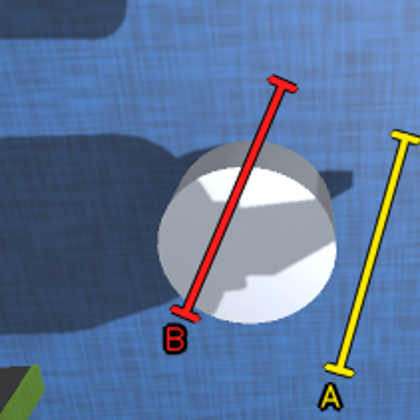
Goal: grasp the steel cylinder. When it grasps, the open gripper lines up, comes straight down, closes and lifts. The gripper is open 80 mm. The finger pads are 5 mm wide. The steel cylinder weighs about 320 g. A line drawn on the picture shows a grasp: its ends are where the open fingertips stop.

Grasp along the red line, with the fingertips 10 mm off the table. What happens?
It's held firmly, and lifts cleanly.
